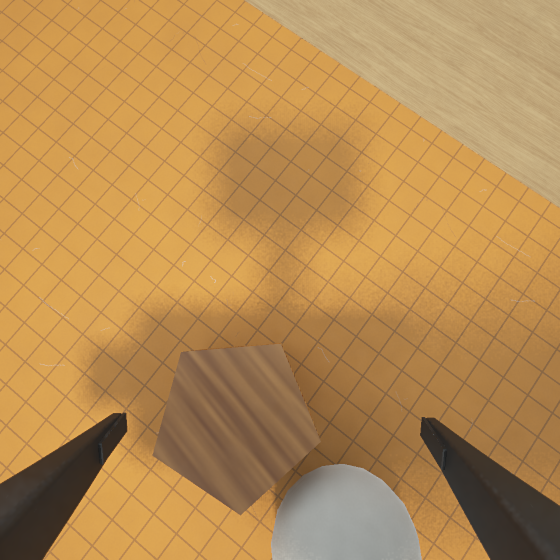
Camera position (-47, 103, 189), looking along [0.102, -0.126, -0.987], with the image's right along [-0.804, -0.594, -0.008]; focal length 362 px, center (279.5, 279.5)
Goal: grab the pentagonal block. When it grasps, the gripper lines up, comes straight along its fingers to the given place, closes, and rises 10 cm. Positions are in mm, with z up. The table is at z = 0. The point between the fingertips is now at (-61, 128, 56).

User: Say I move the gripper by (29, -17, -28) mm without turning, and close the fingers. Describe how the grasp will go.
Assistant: It's held firmly, and lifts cleanly.

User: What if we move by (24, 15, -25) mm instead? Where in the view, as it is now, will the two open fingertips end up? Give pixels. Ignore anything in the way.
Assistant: (86, 401) and (330, 404)

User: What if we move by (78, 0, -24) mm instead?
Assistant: (14, 298) and (249, 301)
